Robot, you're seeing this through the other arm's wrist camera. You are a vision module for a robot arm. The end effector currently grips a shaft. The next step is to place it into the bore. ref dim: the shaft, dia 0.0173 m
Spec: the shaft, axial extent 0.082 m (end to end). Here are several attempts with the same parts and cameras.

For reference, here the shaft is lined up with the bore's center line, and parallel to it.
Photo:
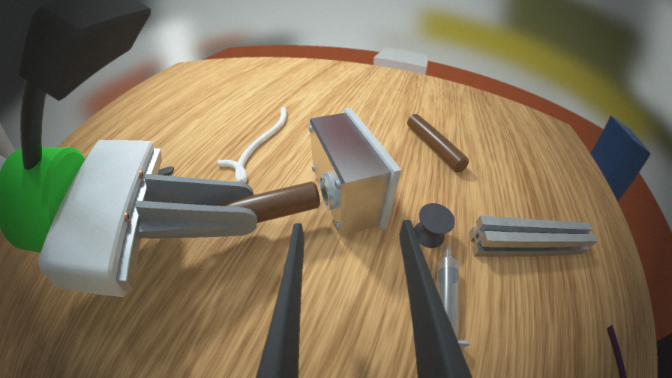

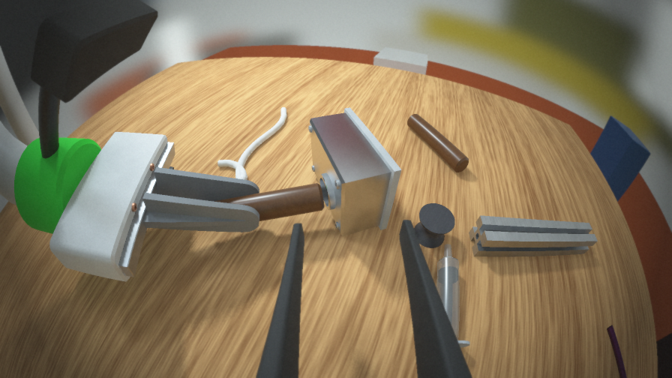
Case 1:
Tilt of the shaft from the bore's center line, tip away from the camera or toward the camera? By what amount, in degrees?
toward, 6°
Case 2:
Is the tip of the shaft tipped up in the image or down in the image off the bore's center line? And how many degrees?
down, 4°
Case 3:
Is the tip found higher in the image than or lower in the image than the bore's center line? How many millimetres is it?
lower, 2.1 mm
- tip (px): (322, 196)
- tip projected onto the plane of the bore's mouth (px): (325, 195)

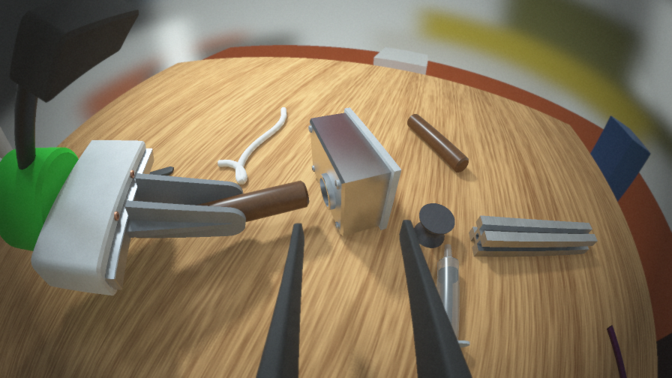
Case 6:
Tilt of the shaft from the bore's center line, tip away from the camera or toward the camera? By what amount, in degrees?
away, 4°
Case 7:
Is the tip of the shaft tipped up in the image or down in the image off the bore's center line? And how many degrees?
0°
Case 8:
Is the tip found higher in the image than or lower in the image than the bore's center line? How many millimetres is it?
higher, 2.2 mm
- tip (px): (306, 193)
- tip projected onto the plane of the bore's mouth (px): (322, 189)

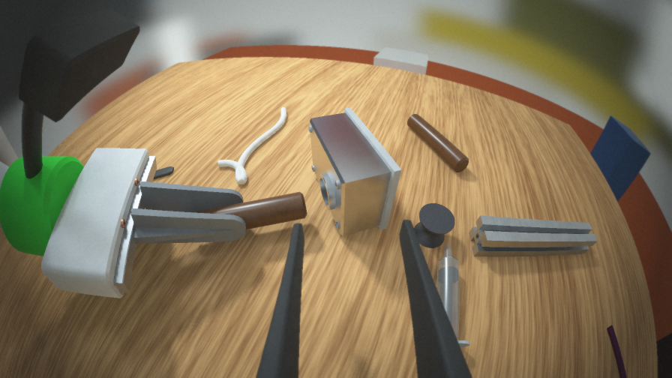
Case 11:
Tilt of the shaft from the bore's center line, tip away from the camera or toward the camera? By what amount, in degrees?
toward, 2°
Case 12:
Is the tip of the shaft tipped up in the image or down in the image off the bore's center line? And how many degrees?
down, 3°
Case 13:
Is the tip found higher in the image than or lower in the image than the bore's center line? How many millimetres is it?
lower, 4.5 mm
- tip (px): (304, 204)
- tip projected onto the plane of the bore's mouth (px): (324, 199)

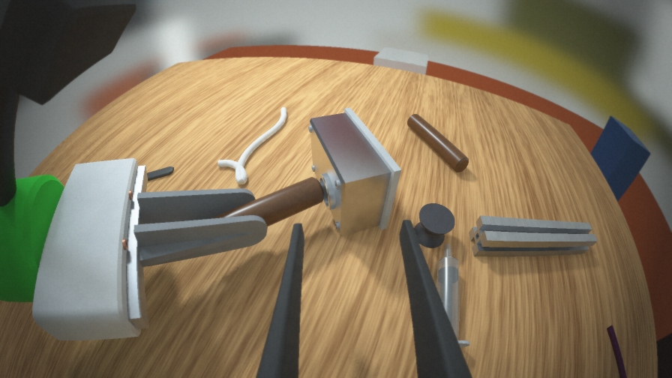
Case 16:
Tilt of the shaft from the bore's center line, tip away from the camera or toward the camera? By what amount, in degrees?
away, 12°
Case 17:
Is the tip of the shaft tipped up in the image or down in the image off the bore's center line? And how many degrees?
up, 9°
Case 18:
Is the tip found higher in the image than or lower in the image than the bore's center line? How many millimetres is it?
higher, 3.0 mm
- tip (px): (318, 188)
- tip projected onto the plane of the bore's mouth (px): (322, 187)

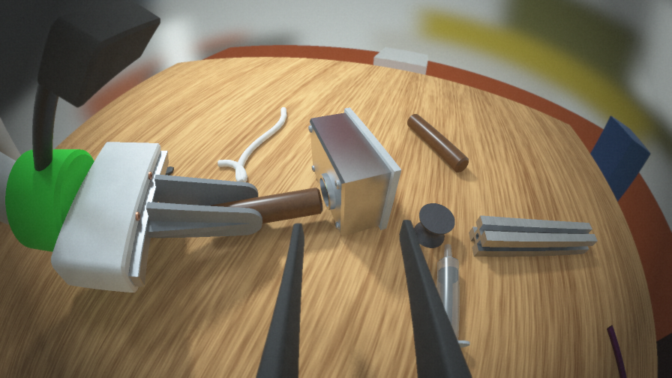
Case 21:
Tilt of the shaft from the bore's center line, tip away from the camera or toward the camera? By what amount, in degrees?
toward, 4°
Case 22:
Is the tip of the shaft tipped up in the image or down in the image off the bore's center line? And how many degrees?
down, 4°
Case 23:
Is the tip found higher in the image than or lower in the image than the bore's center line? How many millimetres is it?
lower, 4.3 mm
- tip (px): (320, 200)
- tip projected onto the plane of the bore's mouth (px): (324, 199)

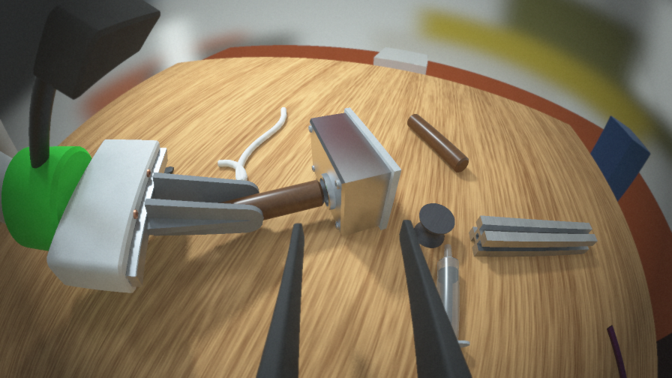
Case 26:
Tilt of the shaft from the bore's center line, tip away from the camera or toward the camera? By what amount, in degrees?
0°
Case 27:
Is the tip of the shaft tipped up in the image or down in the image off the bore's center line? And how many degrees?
0°
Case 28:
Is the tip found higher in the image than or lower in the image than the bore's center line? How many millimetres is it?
higher, 0.5 mm
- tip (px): (321, 192)
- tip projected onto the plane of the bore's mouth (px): (322, 191)

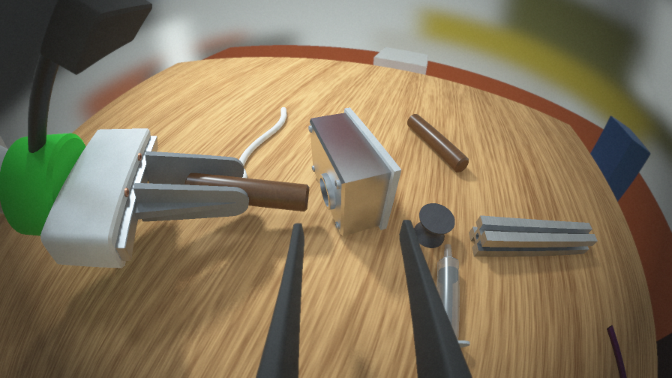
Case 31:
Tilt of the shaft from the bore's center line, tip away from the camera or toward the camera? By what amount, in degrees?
toward, 7°
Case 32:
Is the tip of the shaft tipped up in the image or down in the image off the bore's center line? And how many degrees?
down, 19°
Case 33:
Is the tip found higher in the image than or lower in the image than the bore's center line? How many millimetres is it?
lower, 1.2 mm
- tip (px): (308, 198)
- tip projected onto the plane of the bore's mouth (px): (324, 194)
